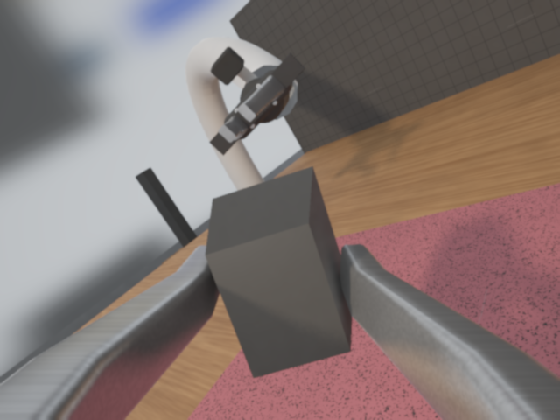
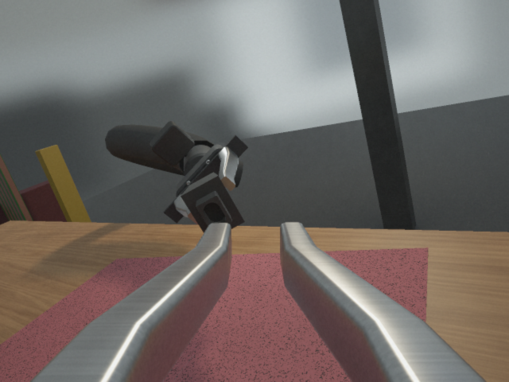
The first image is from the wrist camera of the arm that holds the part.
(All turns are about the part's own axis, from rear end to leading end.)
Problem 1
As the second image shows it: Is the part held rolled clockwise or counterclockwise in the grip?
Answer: clockwise

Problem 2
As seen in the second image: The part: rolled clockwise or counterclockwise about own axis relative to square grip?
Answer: clockwise
